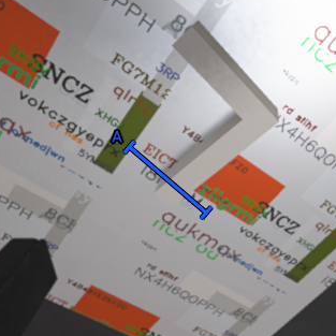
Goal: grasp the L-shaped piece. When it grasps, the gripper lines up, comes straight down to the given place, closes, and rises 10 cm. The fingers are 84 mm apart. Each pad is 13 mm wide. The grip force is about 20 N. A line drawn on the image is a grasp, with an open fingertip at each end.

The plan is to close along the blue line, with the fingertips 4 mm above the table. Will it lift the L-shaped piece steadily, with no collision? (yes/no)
yes
